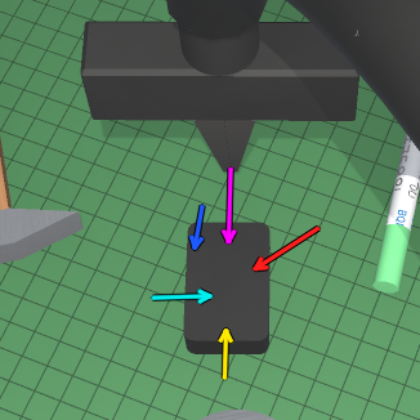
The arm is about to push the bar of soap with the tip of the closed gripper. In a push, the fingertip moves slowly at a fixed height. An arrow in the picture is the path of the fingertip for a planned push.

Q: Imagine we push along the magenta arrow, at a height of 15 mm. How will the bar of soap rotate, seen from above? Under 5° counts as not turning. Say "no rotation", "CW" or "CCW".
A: no rotation
